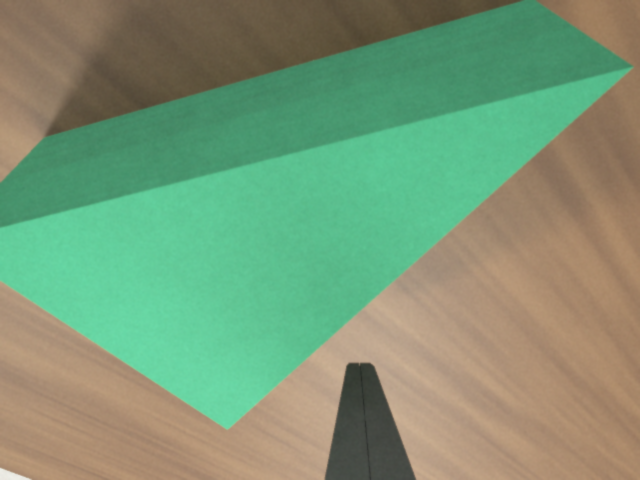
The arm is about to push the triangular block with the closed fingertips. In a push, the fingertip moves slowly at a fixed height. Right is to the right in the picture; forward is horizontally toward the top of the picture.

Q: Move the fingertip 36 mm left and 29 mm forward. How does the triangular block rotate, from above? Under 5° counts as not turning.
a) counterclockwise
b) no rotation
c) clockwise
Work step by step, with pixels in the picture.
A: The push goes from (358, 371) to (175, 281).
In the picture, it goes mostly left.
The center of mass is at (249, 221).
The push's line passes below the center of mass.
Pushing left, below the center of mass, turns it clockwise.
Answer: c
